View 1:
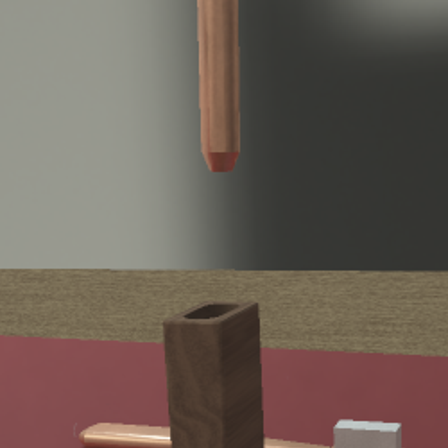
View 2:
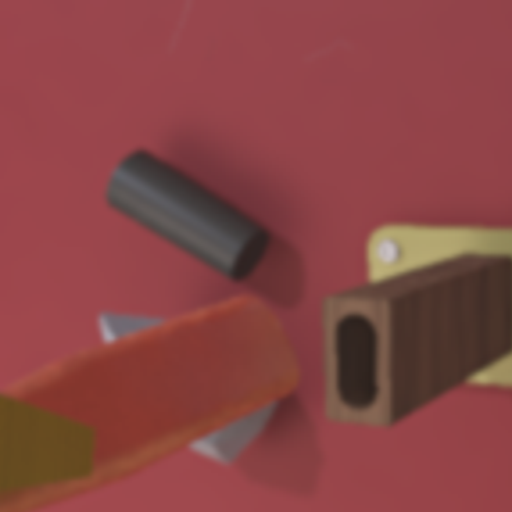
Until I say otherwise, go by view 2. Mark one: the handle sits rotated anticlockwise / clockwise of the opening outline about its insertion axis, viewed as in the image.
anticlockwise
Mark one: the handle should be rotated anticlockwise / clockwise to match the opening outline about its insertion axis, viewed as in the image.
clockwise
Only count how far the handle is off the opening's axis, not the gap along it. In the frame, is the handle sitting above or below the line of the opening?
Above
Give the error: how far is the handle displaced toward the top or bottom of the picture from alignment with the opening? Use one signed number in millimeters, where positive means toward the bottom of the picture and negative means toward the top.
-8 mm
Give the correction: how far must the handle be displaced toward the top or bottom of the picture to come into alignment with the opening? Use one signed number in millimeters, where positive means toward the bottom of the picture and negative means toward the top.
+8 mm
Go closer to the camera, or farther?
Farther.
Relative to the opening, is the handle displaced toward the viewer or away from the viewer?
Toward the viewer
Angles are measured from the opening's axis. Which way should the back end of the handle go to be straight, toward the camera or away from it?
Away from the camera, by 2°.
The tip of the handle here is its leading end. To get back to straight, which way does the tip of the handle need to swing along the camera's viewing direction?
Toward the camera
